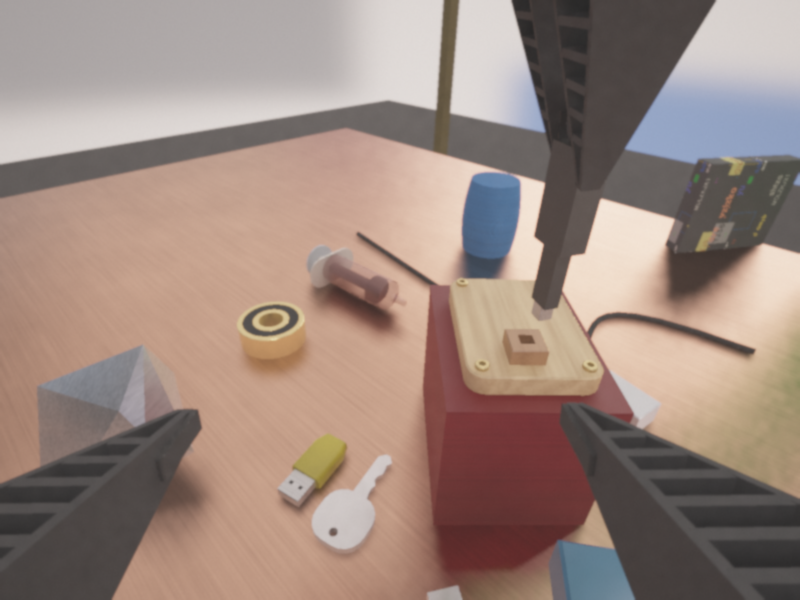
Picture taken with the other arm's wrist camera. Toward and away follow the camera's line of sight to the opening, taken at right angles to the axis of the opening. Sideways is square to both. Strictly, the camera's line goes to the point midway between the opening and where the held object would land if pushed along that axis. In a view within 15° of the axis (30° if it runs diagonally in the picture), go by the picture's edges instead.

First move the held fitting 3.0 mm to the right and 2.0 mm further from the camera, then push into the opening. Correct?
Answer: No. That move goes the wrong way. Twist the held fitting 17° clockwise, as seen from its rear end. Shift the held fitting 3.0 mm to the left and 2.0 mm further from the camera. Then slide it straight in.
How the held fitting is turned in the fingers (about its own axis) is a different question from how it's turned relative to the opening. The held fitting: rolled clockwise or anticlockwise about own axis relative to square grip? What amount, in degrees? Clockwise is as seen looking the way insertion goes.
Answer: Unclear from this view: probably between 6° anticlockwise and 34° anticlockwise. I'd look again from closer, or from another side.
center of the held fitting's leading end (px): [541, 316]
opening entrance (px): [526, 339]
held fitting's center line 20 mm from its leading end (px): [553, 265]
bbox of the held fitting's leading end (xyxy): [530, 310, 551, 321]
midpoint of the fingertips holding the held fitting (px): [574, 175]
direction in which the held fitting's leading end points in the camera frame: [-0.03, 0.83, 0.55]
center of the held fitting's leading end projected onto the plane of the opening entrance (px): [534, 344]
